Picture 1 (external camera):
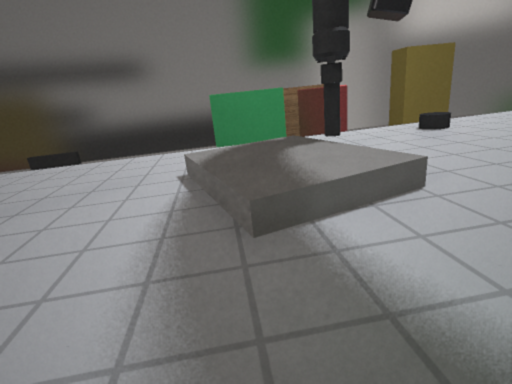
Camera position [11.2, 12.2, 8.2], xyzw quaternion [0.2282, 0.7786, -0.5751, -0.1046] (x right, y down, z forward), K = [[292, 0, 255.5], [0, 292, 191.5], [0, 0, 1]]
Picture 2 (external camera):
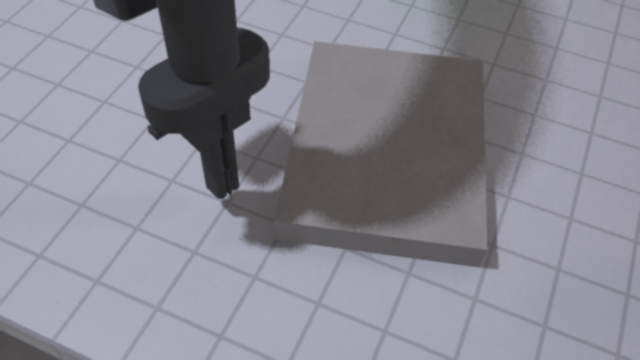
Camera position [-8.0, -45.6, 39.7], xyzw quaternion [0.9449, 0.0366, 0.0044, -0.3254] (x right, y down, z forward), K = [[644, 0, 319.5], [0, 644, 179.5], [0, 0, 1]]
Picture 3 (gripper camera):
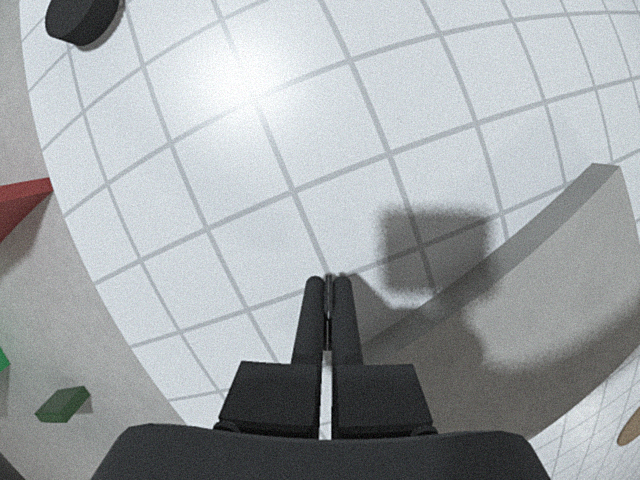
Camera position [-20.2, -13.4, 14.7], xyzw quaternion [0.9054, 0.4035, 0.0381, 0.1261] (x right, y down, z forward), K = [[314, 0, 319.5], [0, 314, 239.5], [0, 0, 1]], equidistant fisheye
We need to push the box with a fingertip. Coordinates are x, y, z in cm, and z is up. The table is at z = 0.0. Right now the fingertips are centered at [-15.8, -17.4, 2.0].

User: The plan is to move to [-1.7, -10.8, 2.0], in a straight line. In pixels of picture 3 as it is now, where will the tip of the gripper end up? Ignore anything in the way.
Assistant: [551, 372]

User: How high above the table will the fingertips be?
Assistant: 2.0 cm

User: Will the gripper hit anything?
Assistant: Yes

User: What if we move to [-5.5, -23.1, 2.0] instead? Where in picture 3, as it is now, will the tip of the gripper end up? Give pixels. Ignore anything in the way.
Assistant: [369, 452]

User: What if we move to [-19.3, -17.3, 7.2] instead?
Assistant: [243, 287]

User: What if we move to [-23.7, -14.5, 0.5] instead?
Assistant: [260, 119]

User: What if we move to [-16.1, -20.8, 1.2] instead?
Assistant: [272, 324]

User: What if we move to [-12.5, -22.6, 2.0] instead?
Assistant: [296, 393]
